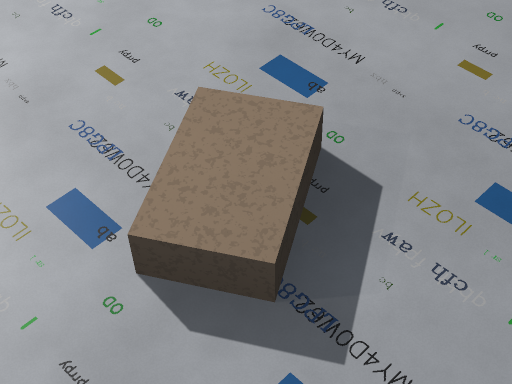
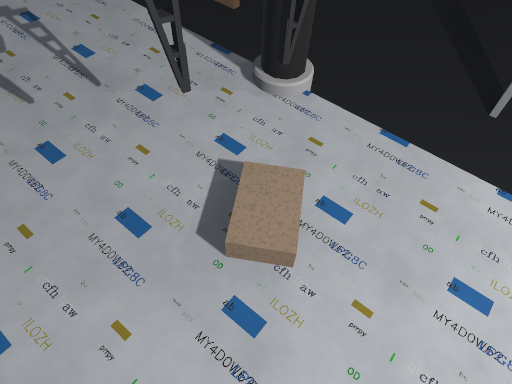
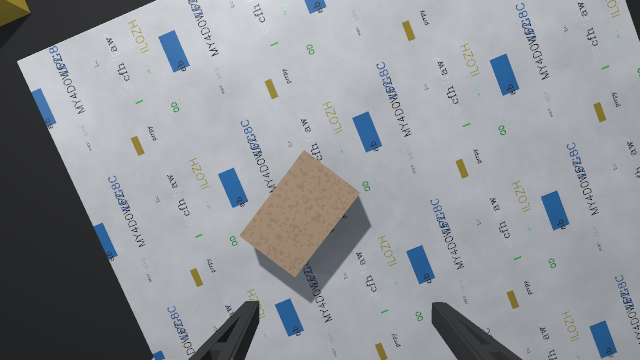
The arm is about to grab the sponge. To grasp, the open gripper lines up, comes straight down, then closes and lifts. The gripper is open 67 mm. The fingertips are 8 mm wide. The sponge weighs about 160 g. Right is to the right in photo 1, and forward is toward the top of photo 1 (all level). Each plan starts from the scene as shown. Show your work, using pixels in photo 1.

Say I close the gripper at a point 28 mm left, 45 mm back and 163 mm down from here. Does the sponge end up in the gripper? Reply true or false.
Open fingertips: (168, 271) and (308, 225)
Their height above the table: 21 mm
Way in: clear.
The fingers overlap it by 8 mm from their tips.
They meet a corner or a slope.
That's too steep for friction to hold.
Answer: false

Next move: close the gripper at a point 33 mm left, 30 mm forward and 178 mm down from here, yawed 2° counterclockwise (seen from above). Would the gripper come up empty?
Open fingertips: (174, 173) and (291, 134)
Their height above the table: 6 mm
Way in: a finger hits the sponge at (292, 102).
Answer: Yes.
